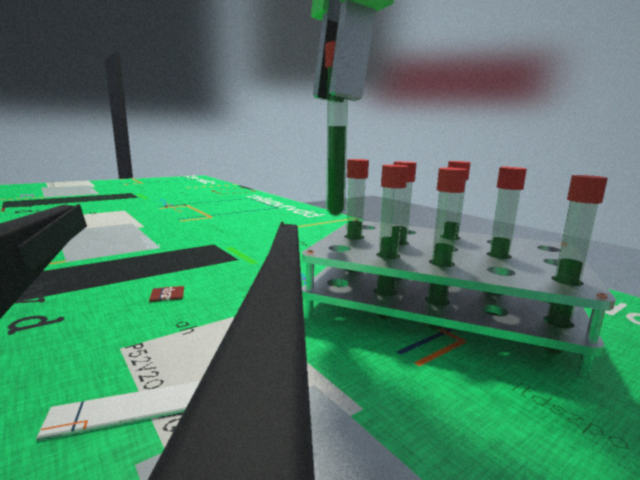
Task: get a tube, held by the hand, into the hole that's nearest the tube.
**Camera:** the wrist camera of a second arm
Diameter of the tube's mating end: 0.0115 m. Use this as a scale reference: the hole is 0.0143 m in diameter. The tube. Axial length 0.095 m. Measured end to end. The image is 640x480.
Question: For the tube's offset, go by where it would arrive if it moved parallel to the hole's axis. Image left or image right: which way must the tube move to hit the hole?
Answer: Image right
